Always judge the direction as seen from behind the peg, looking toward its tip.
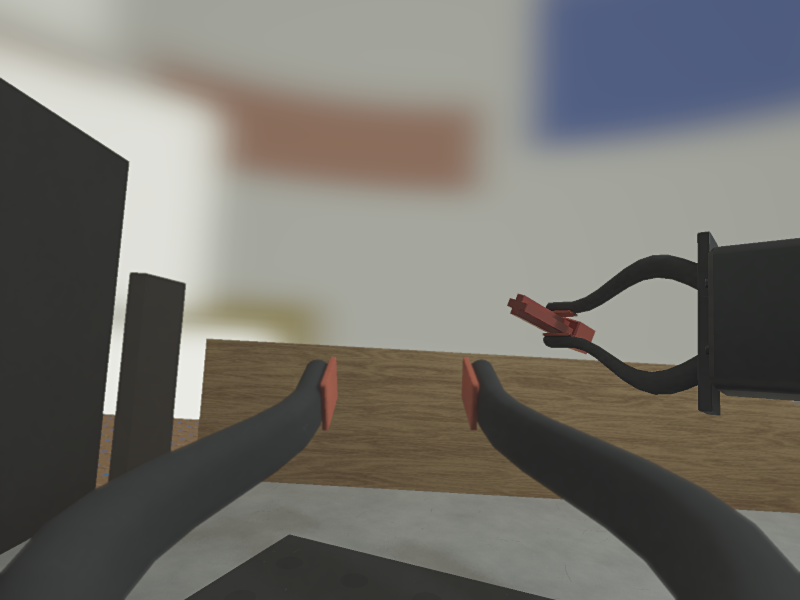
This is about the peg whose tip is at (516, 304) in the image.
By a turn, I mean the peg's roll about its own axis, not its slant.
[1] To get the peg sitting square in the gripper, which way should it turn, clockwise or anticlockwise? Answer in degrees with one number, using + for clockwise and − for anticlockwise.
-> 18
